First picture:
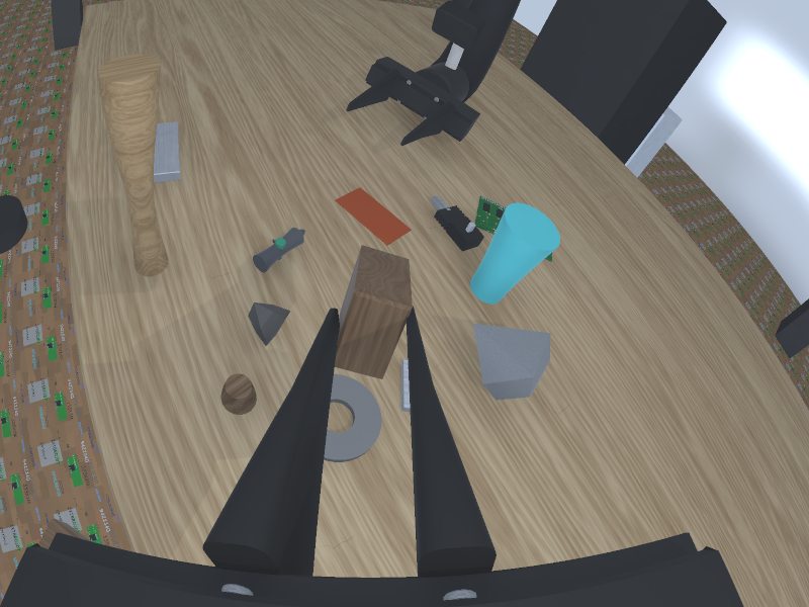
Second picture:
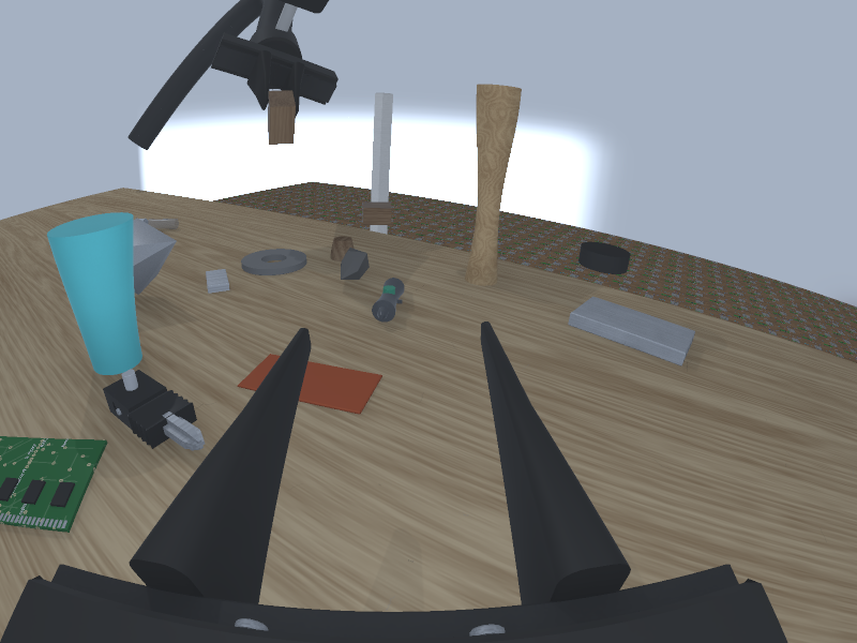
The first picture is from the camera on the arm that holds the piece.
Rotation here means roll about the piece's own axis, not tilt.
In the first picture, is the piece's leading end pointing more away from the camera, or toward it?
Away
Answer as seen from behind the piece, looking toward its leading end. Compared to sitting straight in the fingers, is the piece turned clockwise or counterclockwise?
Clockwise
